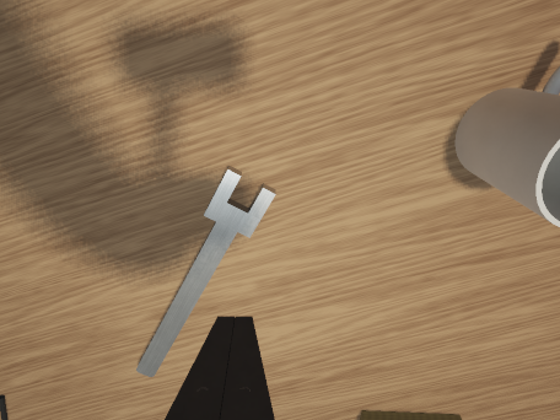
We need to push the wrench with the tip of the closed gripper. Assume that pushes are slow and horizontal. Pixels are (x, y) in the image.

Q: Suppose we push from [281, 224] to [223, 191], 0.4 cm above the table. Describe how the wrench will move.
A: It slides, and turns counterclockwise by about 20° (seen from above).
